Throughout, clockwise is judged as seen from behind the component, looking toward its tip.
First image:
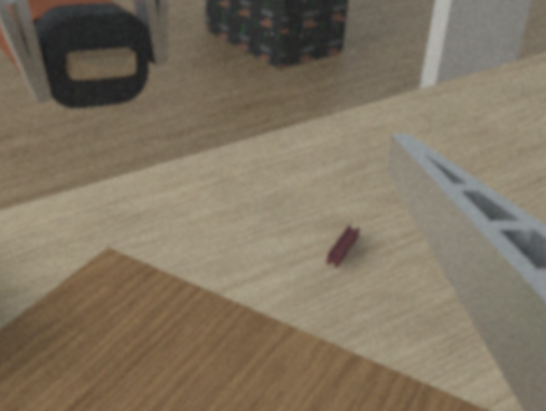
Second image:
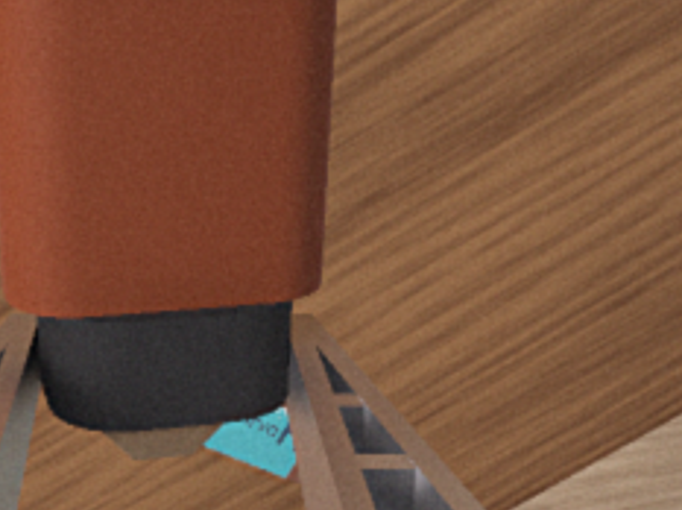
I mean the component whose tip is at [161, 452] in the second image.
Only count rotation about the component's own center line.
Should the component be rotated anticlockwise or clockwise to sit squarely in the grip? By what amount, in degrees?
12.2 deg clockwise

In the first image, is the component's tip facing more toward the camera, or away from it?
Toward

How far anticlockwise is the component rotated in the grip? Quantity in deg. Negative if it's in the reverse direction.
12.2
